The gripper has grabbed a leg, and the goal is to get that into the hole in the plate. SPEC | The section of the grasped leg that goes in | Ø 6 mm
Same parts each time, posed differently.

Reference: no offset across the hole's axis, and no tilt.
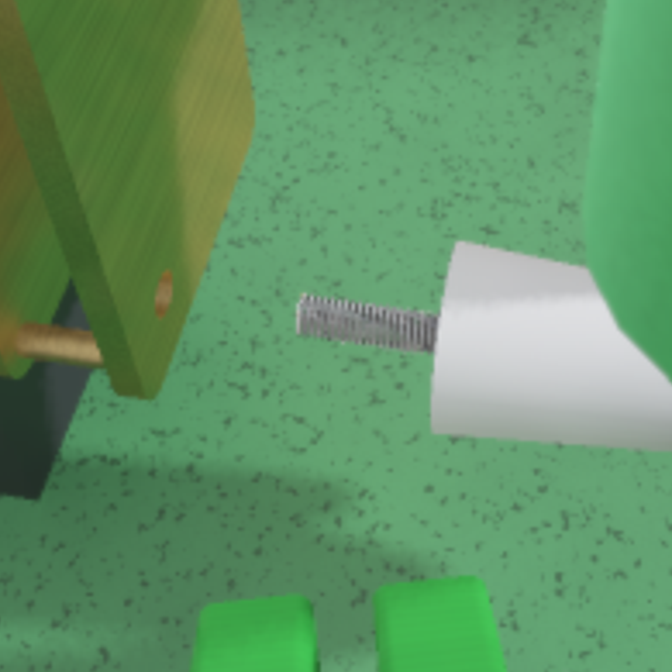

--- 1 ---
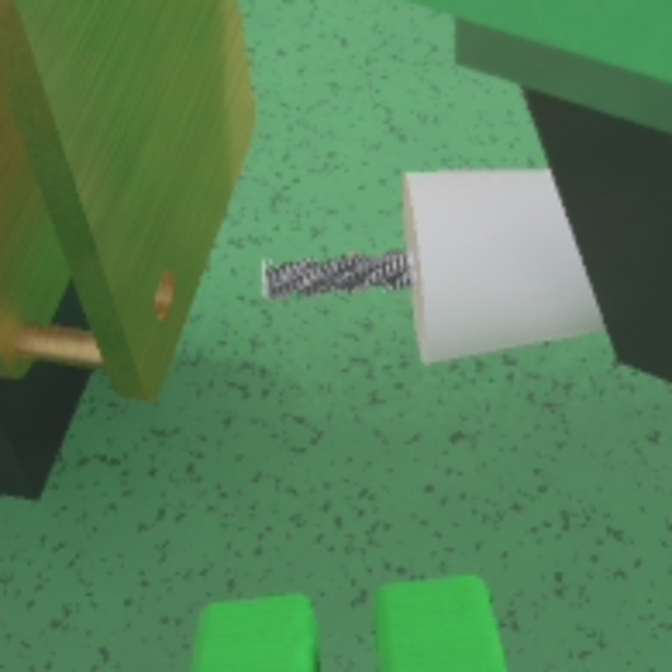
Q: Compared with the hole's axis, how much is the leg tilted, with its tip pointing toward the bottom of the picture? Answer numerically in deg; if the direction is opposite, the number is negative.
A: +13.8

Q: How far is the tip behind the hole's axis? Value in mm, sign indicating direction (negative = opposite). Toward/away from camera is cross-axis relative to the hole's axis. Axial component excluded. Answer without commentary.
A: -4.8

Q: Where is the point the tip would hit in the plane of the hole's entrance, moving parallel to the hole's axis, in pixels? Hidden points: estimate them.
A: (157,266)

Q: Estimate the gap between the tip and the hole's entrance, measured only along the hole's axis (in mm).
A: 14.9 mm

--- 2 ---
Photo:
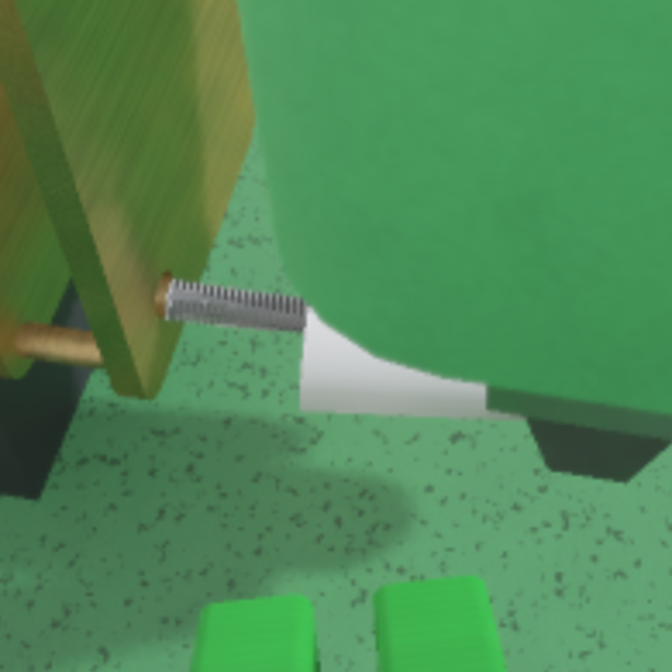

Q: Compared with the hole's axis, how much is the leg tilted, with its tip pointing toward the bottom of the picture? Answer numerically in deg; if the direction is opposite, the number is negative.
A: +1.3

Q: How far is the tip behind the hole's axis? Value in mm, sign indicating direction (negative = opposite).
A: +1.0

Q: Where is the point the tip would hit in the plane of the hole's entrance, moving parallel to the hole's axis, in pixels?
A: (165,298)

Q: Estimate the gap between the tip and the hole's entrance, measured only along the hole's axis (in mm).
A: 0.7 mm

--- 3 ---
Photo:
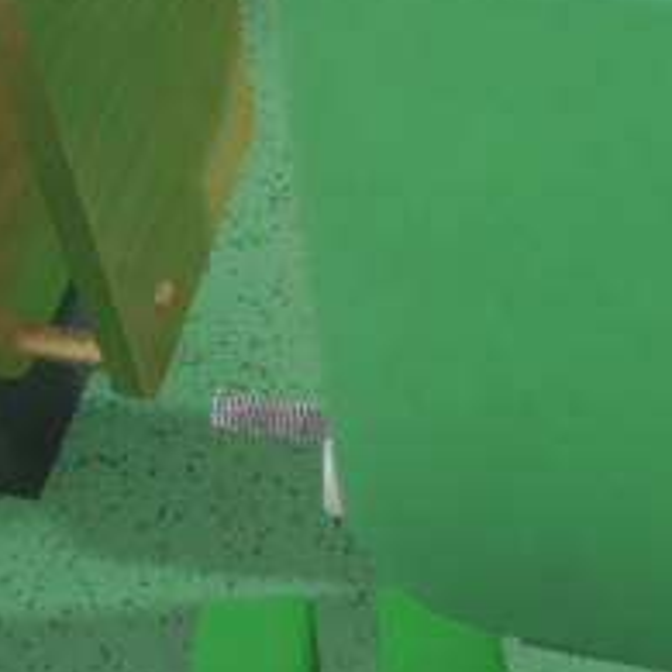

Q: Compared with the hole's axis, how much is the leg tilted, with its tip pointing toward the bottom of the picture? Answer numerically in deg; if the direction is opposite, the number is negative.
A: 0.0

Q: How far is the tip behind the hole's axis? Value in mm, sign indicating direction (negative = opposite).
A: +24.9

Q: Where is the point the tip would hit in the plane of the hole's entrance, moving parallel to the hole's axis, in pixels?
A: (195,404)

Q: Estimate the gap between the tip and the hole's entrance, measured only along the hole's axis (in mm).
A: 3.5 mm

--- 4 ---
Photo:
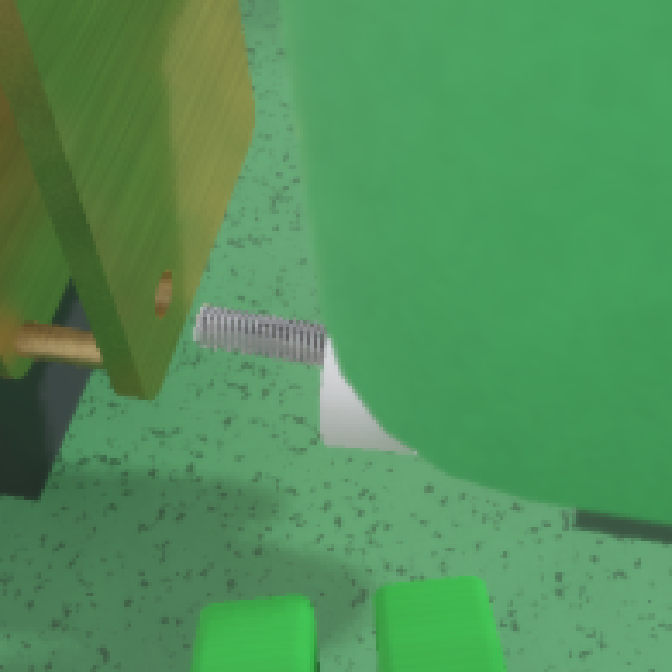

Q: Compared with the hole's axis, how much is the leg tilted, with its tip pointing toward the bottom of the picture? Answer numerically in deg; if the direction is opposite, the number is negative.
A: -1.0

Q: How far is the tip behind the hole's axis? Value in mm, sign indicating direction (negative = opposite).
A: -0.2

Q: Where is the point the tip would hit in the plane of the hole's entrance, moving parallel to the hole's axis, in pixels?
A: (159,318)

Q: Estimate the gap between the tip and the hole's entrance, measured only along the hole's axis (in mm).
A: 6.1 mm

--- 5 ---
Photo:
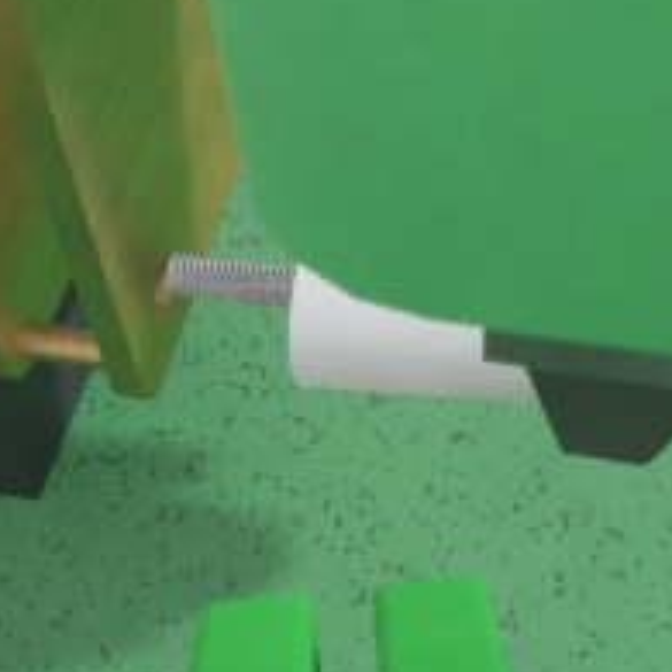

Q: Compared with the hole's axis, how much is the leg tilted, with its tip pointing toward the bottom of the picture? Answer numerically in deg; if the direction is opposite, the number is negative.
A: +0.4

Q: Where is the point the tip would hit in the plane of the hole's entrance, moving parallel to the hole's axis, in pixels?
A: (167,271)

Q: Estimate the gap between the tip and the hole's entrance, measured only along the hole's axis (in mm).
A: 1.0 mm
